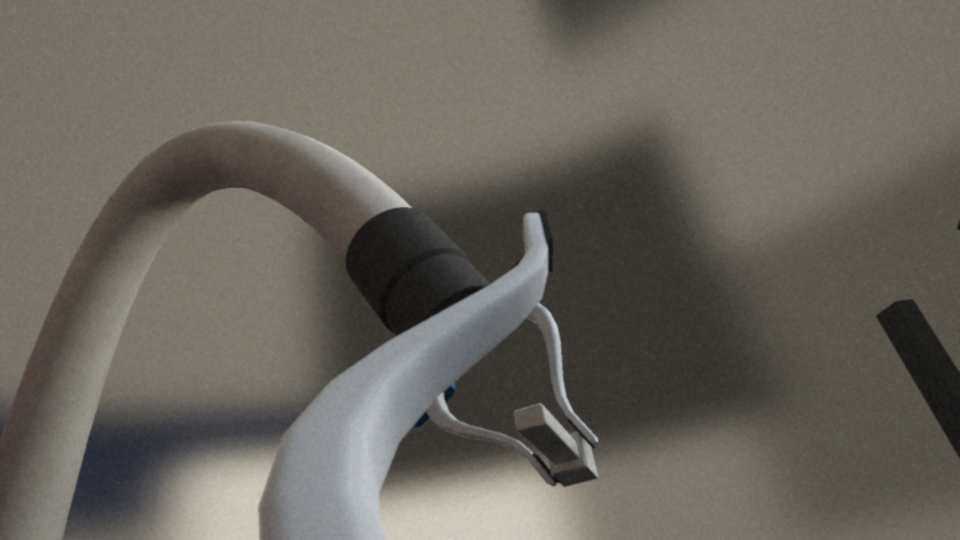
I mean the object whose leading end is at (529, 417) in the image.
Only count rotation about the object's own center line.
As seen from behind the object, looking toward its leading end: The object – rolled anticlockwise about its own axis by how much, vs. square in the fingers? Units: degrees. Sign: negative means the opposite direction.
+27.8
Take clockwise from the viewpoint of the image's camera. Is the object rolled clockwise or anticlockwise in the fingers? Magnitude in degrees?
27.8° clockwise
